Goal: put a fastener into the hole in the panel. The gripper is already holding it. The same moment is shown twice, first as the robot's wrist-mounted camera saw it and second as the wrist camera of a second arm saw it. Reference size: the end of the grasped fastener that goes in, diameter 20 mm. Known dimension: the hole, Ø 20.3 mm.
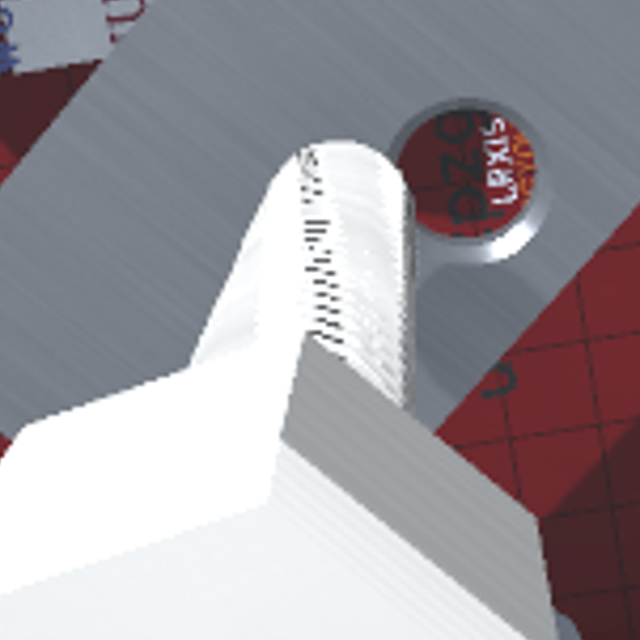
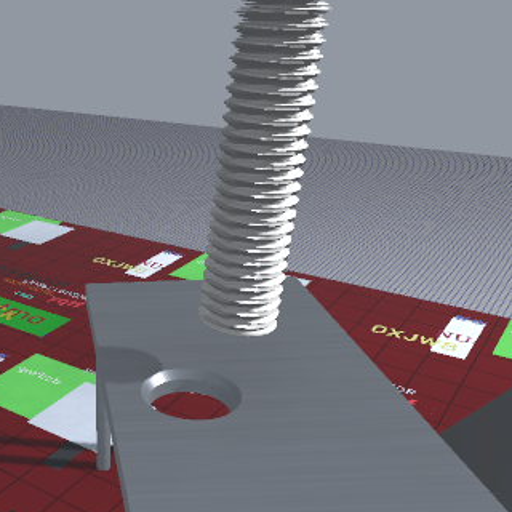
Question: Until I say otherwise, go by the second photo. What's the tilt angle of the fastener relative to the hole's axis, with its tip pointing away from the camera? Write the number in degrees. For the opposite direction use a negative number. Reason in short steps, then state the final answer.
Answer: Tip at [236, 320]
50 mm back along its center line: [265, 124]
If it were straight, that would be at [250, 122]
The difference has a component of 0.7 px towards the camera
At about 0.82 px/mm, that's 0.7 / 0.82 = 0.9 mm
Its rear end leans asin(0.9 / 50) = 1° that way, so its tip points away from the camera
Final answer: +1

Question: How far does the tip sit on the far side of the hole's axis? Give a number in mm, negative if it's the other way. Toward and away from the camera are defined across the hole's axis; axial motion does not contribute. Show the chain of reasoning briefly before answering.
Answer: The second photo: tip at [236, 320], hole at [190, 392]
The first photo: tip at [340, 212], hole at [467, 182]
Let g be the gap along the axis, d the offset away from the second photo's camera, and s the offset to the right in the second photo
s ≈ 10.1 mm
In the second photo it looks 19.0 mm out along the axis: 0.86 g + 0.51 d - 0.02 s = 19.0
In the first photo it looks -17.0 mm across the axis (right is positive): -0.92 d - 0.39 s = -17.0
Solving: g = 13.9 mm, d = 14.2 mm
Final answer: +14.2

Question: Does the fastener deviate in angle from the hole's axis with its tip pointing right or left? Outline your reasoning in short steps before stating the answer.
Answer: Tip at [236, 320]
50 mm back along its center line: [265, 124]
If it were straight, that would be at [250, 122]
The difference has a component of 15.6 px right
At about 4.56 px/mm, that's 15.6 / 4.56 = 3.4 mm
Its rear end leans asin(3.4 / 50) = 4° that way, so its tip points left
Final answer: left

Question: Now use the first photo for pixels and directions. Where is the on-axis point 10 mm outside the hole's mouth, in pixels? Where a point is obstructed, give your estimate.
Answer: [472, 204]

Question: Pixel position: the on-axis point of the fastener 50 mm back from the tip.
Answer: [312, 341]

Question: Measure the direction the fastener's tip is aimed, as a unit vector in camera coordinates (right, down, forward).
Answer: [0.02, -0.10, 0.99]

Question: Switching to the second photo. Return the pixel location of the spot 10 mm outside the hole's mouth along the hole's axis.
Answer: [192, 356]

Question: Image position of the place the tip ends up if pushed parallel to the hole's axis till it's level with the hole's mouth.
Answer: [233, 368]

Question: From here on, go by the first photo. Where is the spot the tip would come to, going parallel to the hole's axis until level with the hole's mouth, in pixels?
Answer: [342, 182]

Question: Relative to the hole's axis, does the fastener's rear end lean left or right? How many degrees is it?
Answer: left, 1°

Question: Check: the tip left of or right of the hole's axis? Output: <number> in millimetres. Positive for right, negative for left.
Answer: -17.4

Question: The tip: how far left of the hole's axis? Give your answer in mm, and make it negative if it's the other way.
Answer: +17.4
